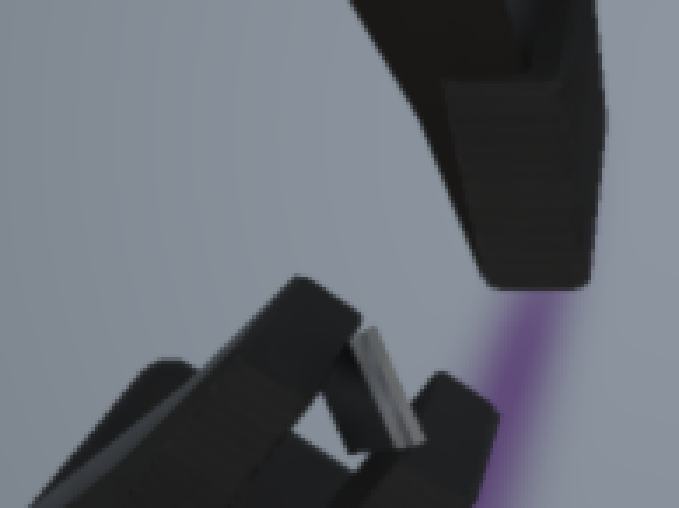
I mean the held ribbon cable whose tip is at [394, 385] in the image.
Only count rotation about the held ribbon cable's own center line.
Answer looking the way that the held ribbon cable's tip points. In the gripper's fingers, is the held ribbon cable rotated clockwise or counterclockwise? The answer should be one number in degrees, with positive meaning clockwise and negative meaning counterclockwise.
-31
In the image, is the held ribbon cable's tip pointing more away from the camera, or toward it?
Toward
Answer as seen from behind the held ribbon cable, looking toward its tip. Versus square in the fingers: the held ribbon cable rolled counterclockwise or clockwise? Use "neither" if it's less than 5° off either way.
Counterclockwise
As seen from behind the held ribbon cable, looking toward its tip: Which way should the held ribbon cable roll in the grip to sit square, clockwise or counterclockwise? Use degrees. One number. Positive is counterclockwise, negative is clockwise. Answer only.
-31
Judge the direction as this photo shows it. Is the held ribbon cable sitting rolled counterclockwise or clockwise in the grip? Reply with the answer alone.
Clockwise
